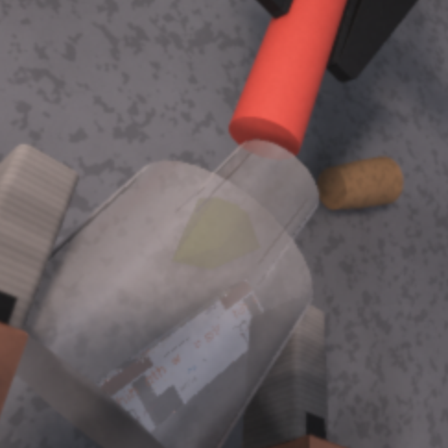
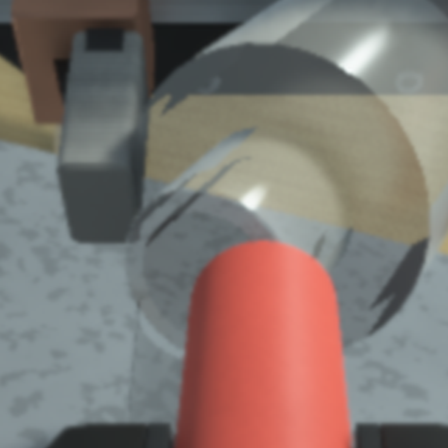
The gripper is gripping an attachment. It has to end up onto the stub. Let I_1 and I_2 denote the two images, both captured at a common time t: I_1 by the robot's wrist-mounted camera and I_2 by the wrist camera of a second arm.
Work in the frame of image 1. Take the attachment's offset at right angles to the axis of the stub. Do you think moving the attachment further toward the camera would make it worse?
No

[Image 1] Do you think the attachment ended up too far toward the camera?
No

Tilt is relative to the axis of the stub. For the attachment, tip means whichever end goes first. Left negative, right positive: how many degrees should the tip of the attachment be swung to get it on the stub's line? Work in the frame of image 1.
-18°

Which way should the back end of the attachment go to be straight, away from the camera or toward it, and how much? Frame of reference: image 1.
Away from the camera, 12 degrees.
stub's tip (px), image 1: (264, 139)
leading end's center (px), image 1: (275, 180)
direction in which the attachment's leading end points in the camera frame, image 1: [0.49, -0.61, 0.63]
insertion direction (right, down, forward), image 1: [0.26, -0.85, 0.47]
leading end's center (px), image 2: (207, 280)
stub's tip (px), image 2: (263, 309)
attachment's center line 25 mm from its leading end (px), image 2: (285, 198)
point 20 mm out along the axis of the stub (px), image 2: (263, 228)
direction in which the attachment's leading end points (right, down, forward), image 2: [-0.36, 0.57, -0.73]
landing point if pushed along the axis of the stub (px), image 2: (204, 308)
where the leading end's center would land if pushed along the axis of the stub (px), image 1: (284, 154)

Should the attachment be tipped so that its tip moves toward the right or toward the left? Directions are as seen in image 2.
Its tip should move toward the right.

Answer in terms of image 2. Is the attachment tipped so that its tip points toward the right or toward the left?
Its tip points toward the left.
